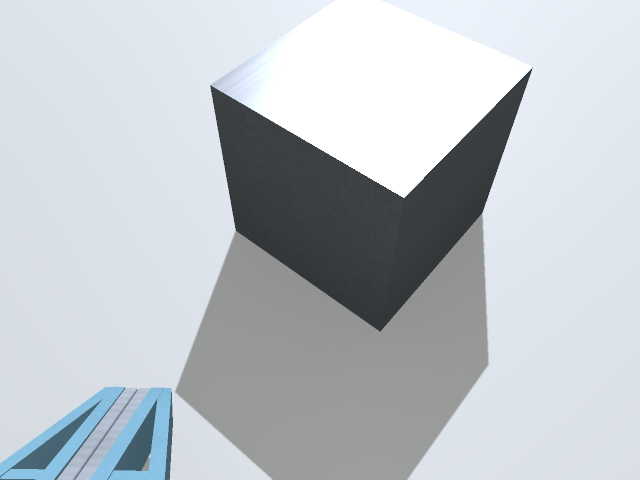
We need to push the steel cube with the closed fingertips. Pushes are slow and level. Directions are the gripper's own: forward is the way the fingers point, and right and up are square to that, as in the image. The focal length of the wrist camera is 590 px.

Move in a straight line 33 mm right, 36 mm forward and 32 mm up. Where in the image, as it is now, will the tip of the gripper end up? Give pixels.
(312, 217)

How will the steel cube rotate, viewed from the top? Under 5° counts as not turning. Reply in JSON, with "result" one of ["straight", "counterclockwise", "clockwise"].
{"result": "clockwise"}

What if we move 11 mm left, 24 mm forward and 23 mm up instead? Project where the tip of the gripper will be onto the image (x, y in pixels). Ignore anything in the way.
(117, 260)

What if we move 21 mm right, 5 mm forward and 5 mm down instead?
(248, 416)
